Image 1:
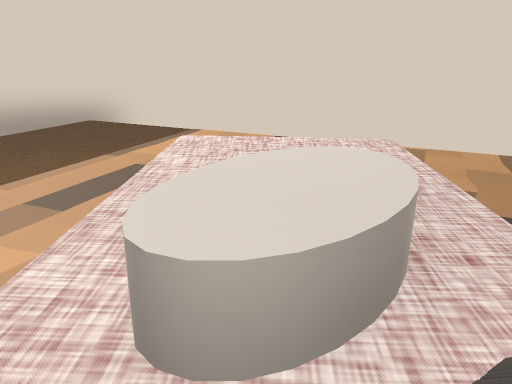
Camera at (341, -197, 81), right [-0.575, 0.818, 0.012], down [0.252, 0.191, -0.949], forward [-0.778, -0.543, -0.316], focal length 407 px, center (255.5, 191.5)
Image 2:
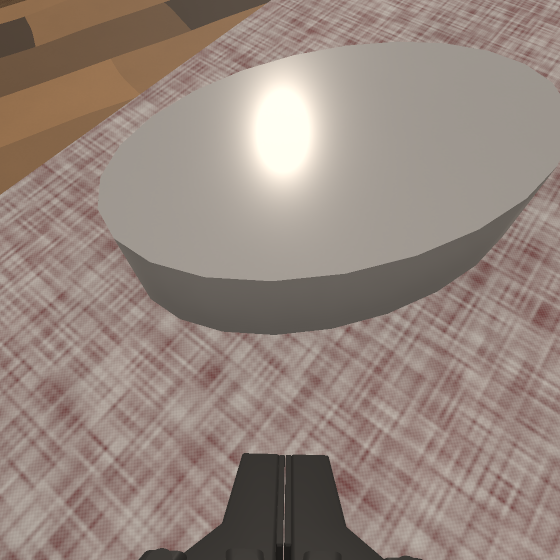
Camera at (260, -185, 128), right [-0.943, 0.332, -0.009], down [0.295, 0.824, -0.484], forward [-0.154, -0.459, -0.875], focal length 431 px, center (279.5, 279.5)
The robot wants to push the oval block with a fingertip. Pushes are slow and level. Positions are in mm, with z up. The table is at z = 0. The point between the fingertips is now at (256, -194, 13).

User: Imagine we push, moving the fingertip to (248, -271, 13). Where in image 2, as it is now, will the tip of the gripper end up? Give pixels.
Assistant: (229, 221)

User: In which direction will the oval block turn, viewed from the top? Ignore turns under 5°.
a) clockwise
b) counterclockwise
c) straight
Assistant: a
